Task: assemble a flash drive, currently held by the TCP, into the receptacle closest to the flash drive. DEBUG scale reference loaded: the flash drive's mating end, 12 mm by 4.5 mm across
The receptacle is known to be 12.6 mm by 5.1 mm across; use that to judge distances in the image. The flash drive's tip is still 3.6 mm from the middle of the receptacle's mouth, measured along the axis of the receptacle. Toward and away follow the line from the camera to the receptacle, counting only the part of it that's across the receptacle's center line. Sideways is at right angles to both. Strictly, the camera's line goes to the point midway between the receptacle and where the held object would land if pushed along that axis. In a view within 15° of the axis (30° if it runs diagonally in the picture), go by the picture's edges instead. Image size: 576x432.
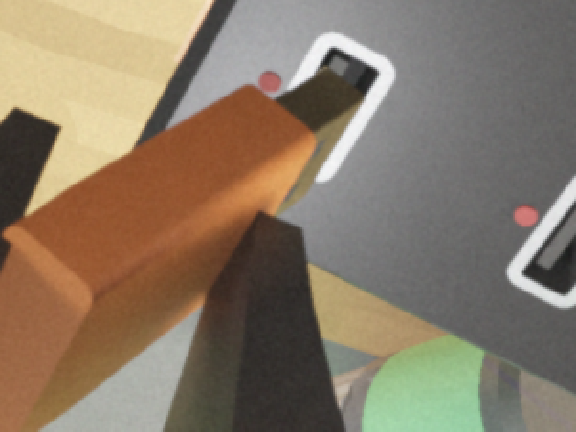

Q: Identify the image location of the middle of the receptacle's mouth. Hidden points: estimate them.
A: x=325, y=109
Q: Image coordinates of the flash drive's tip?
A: x=316, y=131
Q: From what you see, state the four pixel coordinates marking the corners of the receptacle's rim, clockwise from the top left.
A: x=331, y=42, x=383, y=70, x=319, y=172, x=268, y=146
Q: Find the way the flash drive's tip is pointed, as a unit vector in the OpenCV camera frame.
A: [0.38, -0.25, 0.89]
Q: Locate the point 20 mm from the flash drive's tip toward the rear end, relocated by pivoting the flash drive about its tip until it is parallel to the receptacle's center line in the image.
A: x=260, y=280
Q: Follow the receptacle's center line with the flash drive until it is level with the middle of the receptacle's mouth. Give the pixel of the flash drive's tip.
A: x=325, y=108
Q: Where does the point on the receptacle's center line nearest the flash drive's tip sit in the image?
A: x=316, y=131
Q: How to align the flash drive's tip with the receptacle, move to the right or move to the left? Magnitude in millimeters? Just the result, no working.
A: 0 mm
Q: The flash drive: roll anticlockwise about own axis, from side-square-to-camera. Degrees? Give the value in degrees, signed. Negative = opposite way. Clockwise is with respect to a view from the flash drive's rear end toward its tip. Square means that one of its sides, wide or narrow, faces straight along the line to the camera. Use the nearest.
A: 20
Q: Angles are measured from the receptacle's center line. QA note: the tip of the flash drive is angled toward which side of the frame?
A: Right
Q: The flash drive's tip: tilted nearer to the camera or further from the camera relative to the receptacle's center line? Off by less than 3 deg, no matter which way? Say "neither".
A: further
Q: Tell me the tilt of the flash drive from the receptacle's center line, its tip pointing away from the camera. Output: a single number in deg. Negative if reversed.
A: 4
